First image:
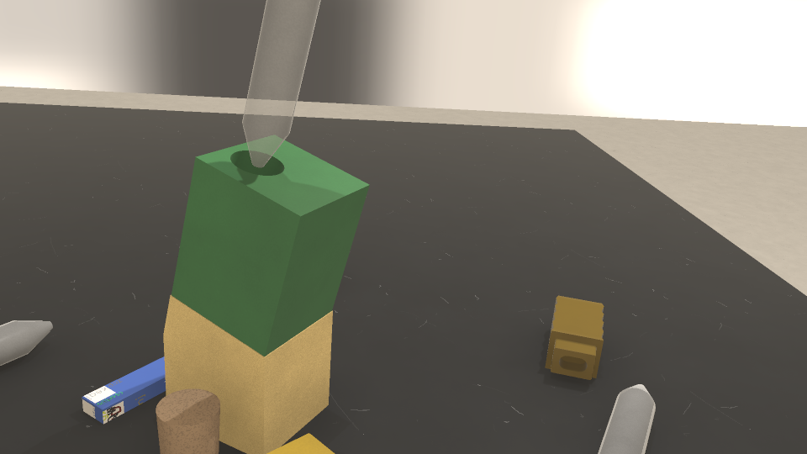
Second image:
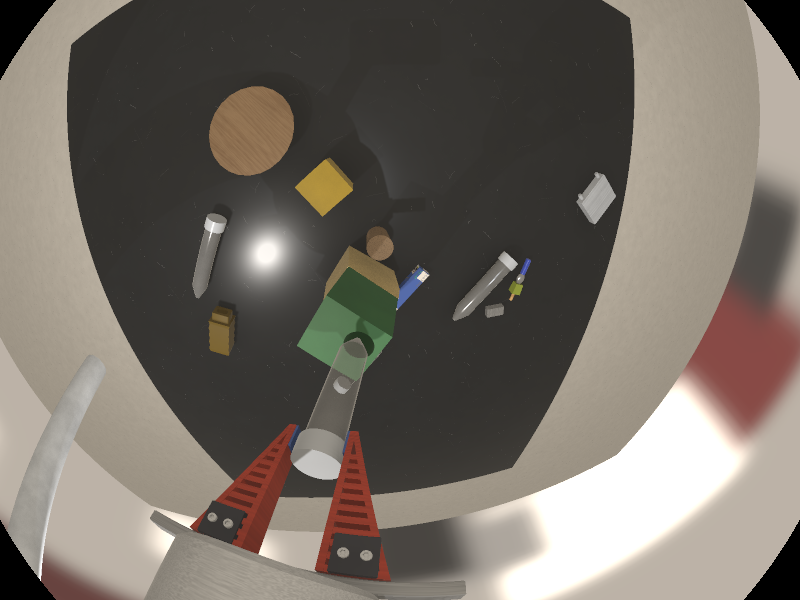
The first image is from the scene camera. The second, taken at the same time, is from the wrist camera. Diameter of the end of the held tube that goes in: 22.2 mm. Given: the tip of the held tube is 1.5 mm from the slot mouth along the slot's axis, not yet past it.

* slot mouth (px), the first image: (257,162)
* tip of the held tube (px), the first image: (258,164)
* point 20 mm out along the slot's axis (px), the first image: (265,125)
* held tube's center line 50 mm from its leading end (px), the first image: (279,66)
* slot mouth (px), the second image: (358,345)
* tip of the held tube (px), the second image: (357,340)
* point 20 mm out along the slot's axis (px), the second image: (354,359)
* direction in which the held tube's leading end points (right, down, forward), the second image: [0.05, -0.39, 0.92]
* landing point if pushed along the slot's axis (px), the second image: (357,339)
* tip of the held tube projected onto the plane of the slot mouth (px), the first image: (257,167)
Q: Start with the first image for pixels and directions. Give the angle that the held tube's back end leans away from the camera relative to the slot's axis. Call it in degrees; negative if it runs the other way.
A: 0
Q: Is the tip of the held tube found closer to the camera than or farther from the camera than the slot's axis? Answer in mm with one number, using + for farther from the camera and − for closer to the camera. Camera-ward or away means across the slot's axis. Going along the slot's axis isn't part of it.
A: -5.5
